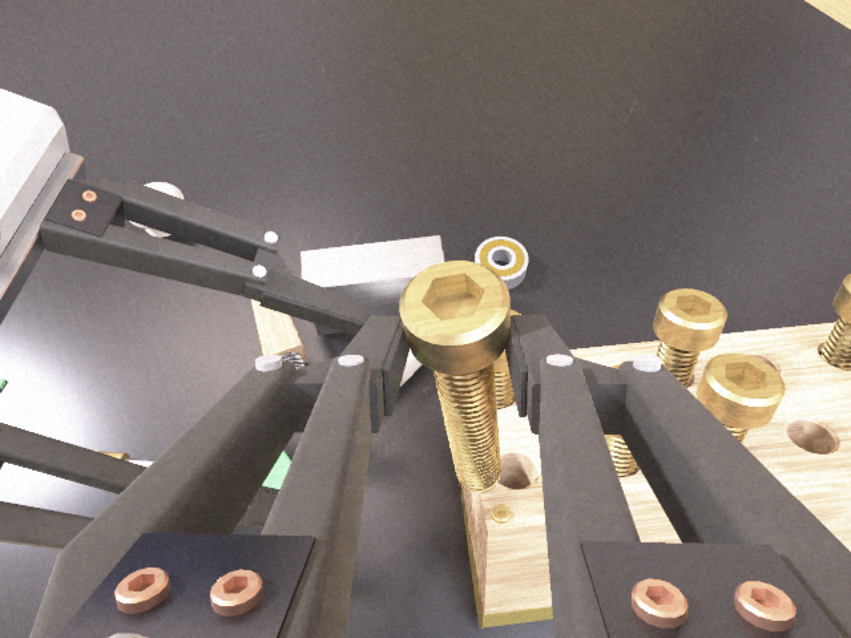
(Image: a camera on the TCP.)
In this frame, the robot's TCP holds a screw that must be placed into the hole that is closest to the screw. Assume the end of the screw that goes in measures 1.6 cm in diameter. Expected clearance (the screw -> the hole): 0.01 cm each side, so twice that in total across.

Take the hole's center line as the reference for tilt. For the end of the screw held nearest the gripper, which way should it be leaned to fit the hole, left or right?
right
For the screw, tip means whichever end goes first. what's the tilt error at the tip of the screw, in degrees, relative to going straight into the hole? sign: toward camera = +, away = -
-12°
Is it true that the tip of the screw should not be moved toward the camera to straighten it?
No
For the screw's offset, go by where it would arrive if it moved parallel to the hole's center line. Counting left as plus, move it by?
-13 mm
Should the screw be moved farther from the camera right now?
Yes
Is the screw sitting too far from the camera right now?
No
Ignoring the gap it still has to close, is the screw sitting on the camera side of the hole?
Yes
